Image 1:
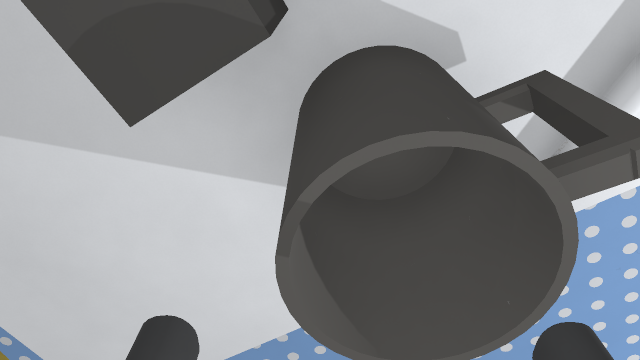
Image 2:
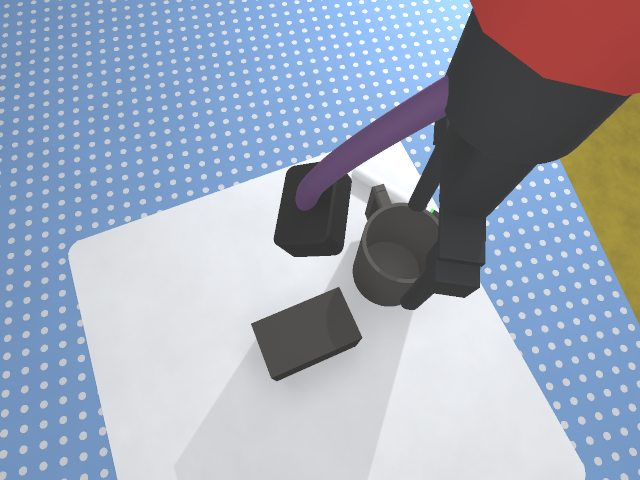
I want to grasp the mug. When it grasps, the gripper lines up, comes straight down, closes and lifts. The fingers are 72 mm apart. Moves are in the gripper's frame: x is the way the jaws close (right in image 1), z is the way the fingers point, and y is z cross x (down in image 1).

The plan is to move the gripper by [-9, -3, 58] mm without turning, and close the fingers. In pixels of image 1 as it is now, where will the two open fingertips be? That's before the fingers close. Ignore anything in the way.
[218, 192] and [433, 195]

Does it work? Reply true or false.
true

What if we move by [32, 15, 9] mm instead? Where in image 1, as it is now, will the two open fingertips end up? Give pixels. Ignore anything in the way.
[341, 351] and [628, 356]

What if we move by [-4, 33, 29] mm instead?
[225, 336] and [454, 340]

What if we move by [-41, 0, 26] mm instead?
[73, 257] and [338, 261]

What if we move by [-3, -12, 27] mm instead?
[207, 220] and [485, 224]

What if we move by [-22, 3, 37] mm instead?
[161, 241] and [402, 245]
